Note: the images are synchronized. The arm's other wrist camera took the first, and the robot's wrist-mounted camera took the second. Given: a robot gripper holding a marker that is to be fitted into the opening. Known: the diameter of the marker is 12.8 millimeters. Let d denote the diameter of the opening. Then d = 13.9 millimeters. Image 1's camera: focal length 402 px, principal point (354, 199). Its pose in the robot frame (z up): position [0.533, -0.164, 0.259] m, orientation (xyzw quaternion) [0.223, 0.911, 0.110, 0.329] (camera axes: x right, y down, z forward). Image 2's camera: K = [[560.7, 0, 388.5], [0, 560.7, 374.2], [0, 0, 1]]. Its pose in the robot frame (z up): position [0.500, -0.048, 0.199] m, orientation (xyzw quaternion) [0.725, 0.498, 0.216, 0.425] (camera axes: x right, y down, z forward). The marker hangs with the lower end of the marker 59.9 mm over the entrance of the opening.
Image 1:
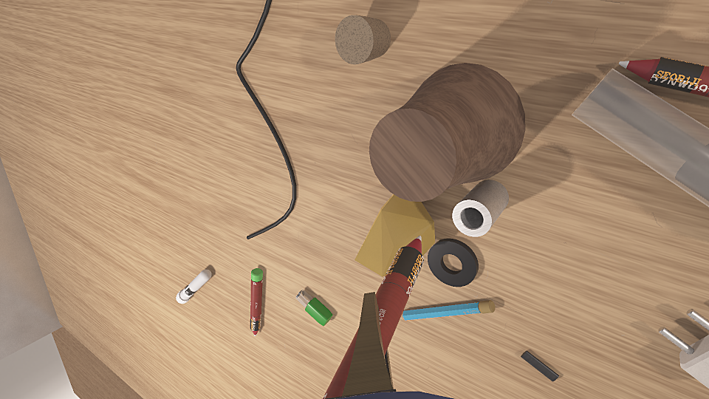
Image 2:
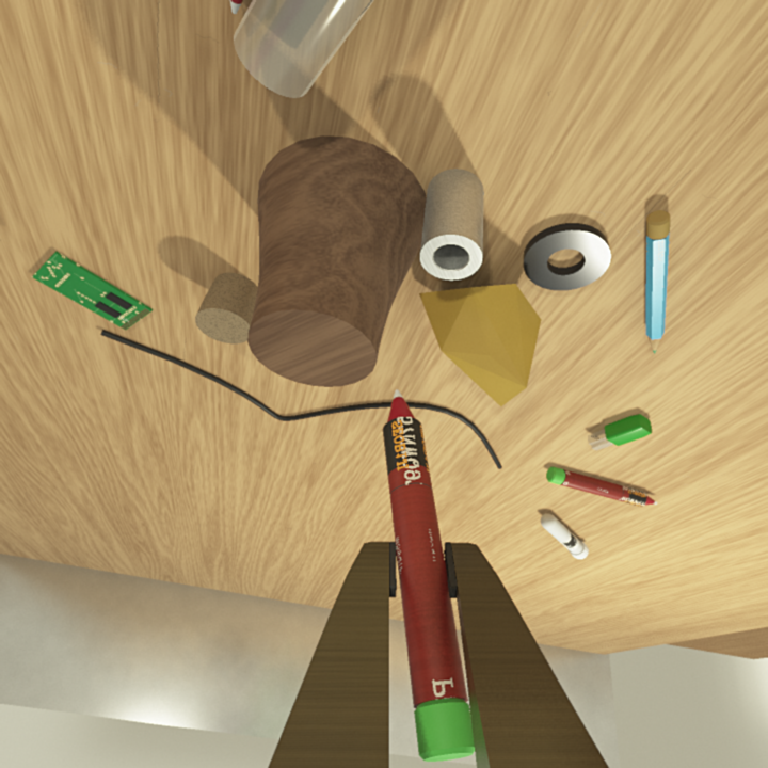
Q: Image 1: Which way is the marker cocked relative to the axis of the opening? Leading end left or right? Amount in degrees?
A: left, 9 degrees
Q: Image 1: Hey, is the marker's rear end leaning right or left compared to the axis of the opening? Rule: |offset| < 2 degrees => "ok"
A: right
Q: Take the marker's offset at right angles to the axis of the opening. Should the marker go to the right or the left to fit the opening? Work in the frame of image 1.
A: It should go to the right.
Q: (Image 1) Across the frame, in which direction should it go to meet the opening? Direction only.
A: right
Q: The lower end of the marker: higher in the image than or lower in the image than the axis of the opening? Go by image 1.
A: higher
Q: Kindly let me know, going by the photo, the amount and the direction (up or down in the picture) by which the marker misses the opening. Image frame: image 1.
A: Up, 13.9 mm
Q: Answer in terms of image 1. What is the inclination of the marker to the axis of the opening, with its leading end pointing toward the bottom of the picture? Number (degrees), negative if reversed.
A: -10
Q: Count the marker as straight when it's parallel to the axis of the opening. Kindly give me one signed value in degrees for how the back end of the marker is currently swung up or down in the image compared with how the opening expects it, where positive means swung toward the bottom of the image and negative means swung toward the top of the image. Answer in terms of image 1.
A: +10°
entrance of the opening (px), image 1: (471, 218)
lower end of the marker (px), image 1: (419, 236)
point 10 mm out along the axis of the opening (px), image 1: (465, 225)
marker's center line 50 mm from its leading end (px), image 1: (384, 313)
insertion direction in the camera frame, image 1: [0.55, -0.35, 0.76]
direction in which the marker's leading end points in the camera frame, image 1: [0.40, -0.54, 0.74]
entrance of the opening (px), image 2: (450, 258)
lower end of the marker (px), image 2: (397, 390)
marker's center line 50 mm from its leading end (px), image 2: (416, 528)
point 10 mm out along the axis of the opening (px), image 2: (449, 277)
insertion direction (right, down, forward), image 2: [0.11, -0.83, 0.55]
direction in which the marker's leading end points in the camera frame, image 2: [-0.10, -0.76, 0.65]
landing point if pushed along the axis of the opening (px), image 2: (412, 263)
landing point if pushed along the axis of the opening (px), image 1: (462, 195)
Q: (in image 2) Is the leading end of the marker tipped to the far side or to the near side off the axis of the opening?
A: far side
